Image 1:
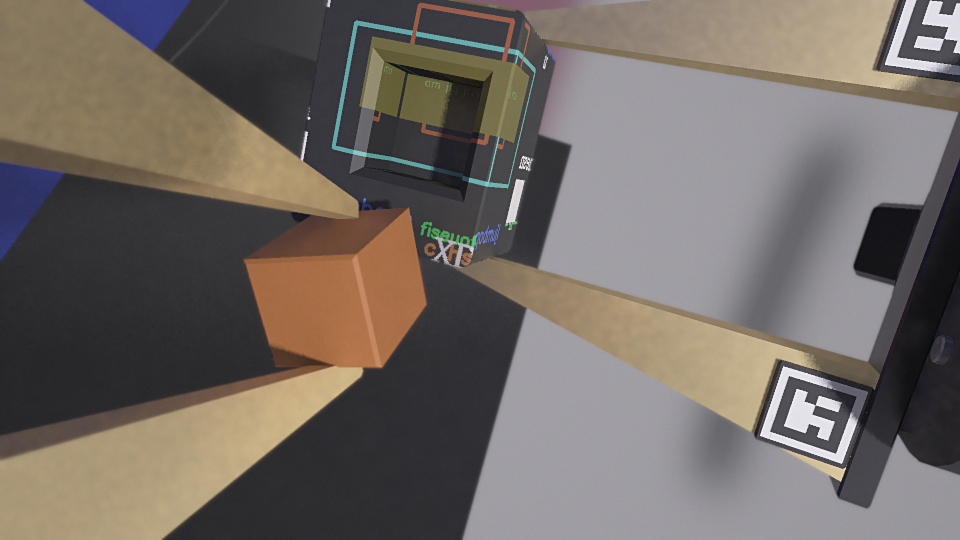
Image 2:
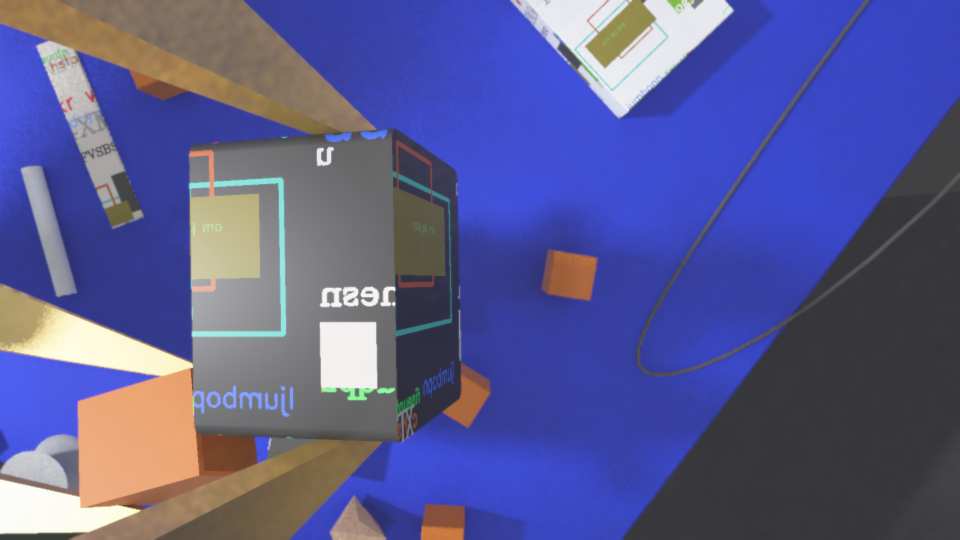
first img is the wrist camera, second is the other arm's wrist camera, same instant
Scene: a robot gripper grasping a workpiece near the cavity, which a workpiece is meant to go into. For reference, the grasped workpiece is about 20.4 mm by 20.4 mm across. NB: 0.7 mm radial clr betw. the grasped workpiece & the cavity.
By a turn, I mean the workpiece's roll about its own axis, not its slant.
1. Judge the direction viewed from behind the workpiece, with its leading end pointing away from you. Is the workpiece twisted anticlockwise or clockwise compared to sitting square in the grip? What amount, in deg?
0.2 degrees anticlockwise

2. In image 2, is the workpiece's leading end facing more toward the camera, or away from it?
toward

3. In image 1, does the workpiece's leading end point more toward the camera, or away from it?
away
